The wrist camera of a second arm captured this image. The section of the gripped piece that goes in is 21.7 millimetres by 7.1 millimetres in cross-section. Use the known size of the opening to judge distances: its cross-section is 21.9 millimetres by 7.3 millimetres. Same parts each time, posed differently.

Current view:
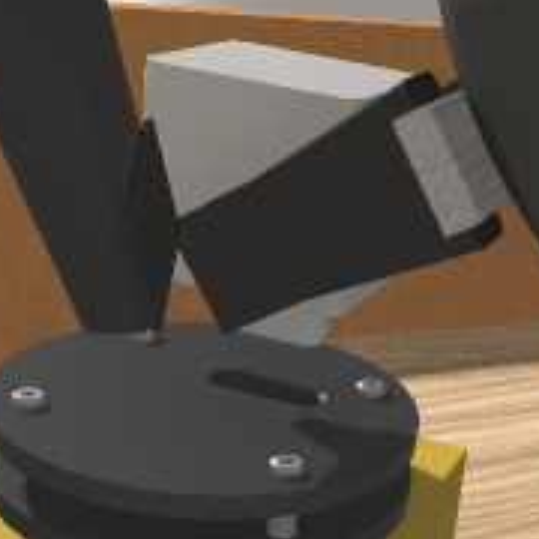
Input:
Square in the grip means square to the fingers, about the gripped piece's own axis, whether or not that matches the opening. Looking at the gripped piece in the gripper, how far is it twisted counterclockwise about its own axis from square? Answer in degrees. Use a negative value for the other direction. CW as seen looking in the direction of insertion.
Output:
0

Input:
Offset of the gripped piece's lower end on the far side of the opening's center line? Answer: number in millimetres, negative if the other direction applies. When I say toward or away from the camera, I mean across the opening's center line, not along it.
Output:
0

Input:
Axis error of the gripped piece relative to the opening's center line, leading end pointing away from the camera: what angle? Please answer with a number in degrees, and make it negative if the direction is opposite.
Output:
0
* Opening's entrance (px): (266, 387)
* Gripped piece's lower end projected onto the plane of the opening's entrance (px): (266, 387)

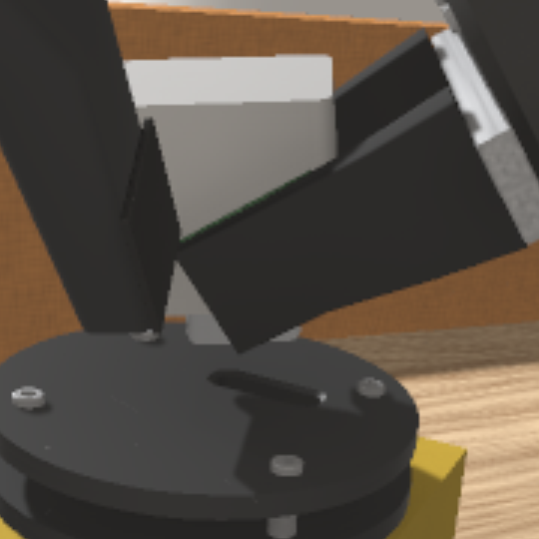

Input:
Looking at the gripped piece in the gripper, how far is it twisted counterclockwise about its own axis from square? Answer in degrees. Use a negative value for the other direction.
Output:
0

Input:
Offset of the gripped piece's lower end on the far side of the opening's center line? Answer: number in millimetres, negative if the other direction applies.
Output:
+4

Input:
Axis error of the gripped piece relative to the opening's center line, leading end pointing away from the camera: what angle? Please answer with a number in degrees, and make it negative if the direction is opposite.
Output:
+3
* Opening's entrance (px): (266, 387)
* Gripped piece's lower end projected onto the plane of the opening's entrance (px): (242, 376)

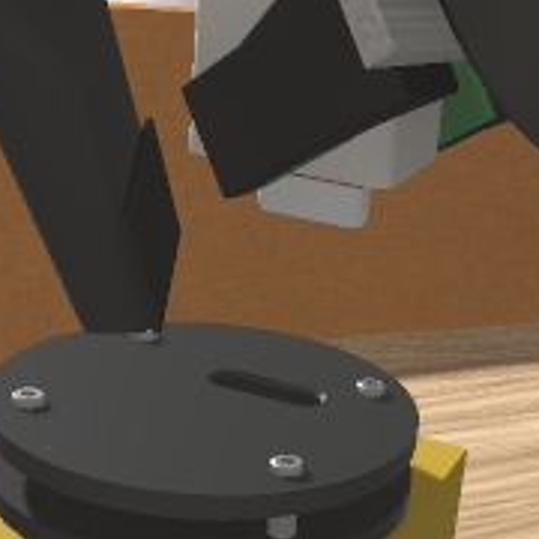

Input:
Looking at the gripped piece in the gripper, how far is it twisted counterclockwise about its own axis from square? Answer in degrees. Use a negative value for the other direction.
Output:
+20

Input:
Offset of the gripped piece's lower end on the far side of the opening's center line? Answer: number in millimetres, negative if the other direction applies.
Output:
+17

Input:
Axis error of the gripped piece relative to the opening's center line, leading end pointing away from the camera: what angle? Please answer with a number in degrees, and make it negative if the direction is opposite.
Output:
0
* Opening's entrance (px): (266, 387)
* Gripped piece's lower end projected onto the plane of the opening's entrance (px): (300, 359)

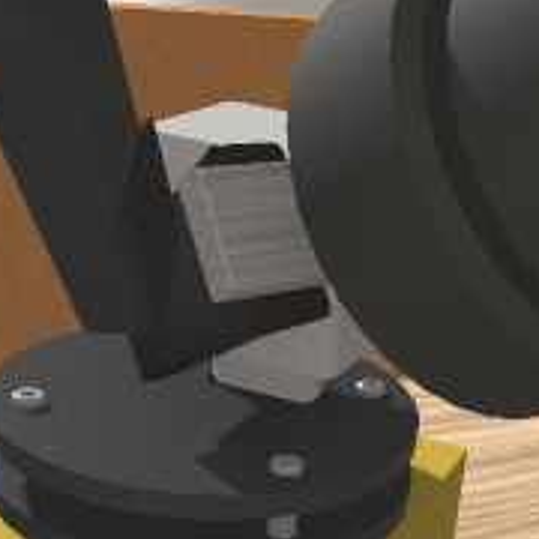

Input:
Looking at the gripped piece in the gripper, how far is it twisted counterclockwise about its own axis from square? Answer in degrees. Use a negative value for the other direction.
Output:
+28

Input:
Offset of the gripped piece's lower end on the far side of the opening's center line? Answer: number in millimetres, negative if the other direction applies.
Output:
0

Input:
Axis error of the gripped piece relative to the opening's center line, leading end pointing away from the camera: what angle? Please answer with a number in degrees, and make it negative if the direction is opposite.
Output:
0
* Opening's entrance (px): (266, 387)
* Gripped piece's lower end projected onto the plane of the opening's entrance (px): (266, 387)

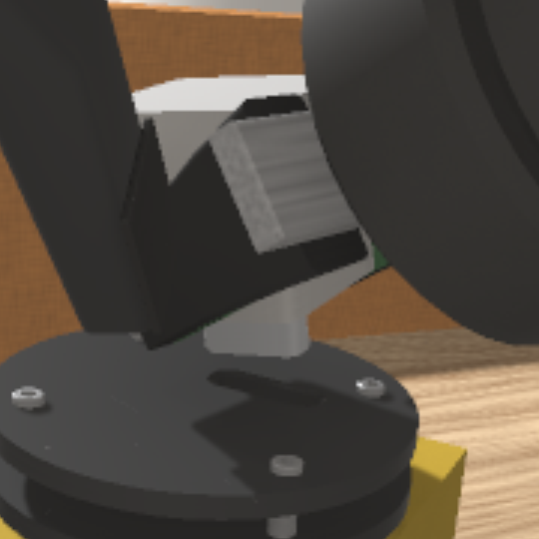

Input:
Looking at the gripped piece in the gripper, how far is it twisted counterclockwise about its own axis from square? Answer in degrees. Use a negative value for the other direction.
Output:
+11

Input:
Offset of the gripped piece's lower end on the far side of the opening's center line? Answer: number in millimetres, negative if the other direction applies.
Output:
+5

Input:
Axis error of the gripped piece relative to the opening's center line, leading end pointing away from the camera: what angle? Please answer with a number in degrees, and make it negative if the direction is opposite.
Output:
-2
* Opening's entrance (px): (266, 387)
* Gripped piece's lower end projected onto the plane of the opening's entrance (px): (256, 376)
